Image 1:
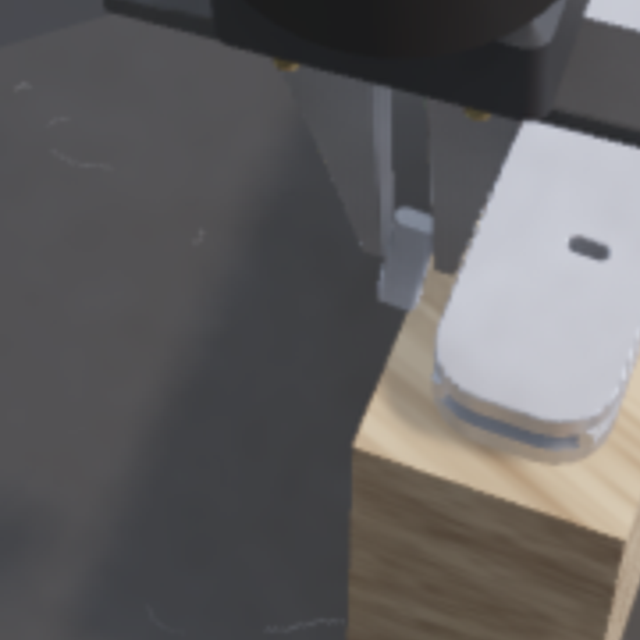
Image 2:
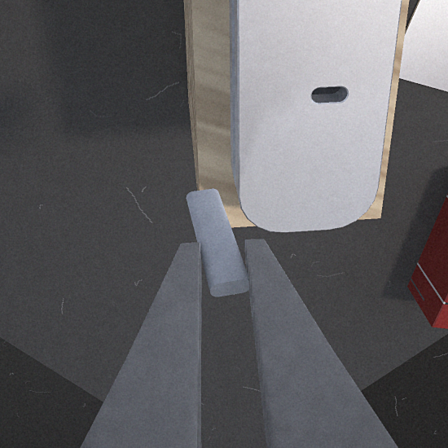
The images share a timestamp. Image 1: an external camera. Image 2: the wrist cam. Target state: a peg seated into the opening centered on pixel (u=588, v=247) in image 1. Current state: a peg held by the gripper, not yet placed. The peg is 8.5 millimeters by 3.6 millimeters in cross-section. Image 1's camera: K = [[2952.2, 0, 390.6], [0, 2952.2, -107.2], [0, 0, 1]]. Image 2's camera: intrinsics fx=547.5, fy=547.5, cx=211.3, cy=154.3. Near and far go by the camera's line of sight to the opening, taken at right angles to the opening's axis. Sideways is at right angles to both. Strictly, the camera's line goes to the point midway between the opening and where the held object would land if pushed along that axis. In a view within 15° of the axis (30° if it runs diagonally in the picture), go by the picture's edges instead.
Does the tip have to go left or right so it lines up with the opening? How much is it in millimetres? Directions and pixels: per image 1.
36.6 mm right

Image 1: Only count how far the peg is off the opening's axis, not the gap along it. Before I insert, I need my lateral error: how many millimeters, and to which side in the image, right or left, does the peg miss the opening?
36.6 mm, left

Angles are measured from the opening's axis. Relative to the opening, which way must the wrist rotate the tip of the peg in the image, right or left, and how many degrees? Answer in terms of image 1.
Right, 5 degrees

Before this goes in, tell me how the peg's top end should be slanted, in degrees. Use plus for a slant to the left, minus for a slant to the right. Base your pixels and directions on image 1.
+5°

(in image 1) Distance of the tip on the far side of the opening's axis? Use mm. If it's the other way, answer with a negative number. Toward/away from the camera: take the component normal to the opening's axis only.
-16.9

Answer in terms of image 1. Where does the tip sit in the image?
(397, 297)

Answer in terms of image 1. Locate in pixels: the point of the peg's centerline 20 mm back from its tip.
(408, 254)

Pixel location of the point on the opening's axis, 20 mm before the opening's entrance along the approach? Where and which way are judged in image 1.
(596, 195)

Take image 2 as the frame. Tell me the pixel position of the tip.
(202, 195)

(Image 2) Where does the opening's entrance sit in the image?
(329, 95)

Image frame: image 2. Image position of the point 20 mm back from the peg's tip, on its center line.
(217, 243)

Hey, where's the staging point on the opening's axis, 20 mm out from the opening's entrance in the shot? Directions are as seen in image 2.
(355, 128)

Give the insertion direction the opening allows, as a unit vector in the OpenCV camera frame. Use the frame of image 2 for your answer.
[-0.07, -0.44, 0.90]

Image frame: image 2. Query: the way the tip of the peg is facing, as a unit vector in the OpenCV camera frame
[-0.18, -0.47, 0.86]

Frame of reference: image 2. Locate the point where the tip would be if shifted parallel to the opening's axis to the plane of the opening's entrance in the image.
(202, 192)

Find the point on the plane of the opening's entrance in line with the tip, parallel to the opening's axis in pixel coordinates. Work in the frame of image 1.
(397, 301)

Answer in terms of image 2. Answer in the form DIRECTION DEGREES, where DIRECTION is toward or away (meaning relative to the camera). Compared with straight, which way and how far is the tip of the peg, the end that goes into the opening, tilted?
toward 5

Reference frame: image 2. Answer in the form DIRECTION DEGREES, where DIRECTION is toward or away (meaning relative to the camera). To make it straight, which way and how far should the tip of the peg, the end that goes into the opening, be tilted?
away 5
